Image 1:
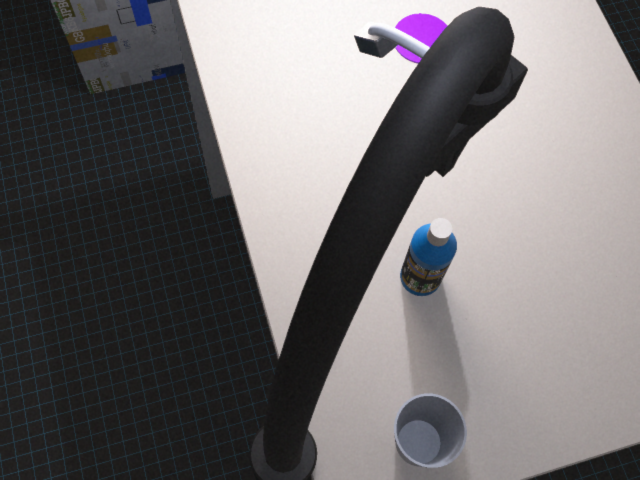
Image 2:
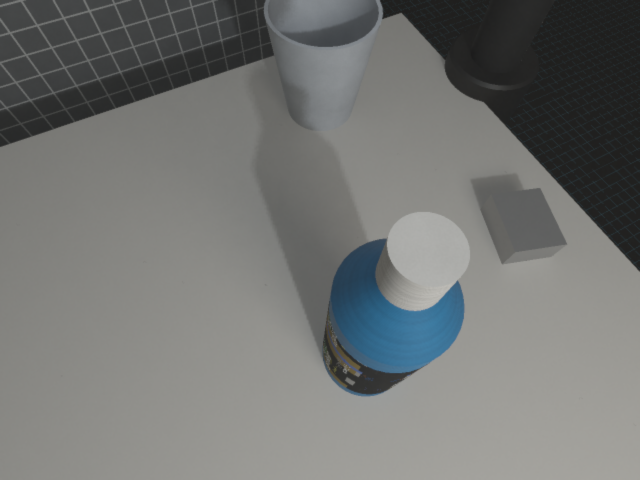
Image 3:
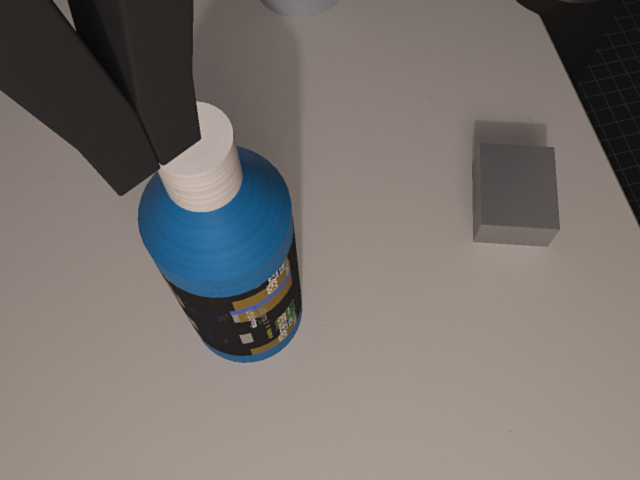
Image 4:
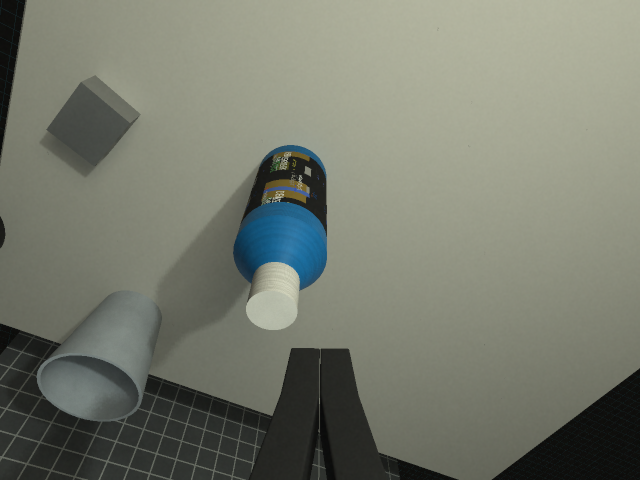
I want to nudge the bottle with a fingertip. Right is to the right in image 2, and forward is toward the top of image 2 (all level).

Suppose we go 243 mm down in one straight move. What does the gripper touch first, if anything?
The bottle
